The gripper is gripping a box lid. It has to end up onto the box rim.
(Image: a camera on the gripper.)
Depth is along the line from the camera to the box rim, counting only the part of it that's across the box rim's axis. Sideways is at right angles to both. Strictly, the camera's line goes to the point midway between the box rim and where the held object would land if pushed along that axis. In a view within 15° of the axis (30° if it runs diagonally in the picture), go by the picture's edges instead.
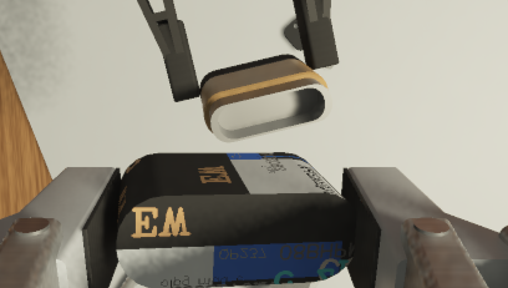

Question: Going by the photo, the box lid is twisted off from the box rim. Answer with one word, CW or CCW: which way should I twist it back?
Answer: CCW
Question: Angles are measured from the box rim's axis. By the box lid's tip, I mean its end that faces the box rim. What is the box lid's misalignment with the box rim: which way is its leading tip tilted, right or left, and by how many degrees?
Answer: Left, 6 degrees
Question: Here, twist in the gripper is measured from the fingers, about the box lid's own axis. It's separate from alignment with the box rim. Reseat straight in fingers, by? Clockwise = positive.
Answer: -3°
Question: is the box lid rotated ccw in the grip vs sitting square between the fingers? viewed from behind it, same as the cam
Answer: no
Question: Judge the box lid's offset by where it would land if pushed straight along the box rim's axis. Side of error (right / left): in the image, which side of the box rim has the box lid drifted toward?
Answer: Left
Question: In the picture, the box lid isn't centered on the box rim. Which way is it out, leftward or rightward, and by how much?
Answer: Leftward, 18.0 mm
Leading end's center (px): (220, 190)
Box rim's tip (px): (271, 113)
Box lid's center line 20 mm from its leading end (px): (239, 232)
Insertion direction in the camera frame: [-0.08, -0.33, 0.94]
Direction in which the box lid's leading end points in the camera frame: [-0.18, -0.30, 0.94]
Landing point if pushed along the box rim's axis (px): (210, 129)
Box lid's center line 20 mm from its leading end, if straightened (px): (228, 236)
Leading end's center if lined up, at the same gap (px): (306, 169)
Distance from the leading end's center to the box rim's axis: 18.1 mm
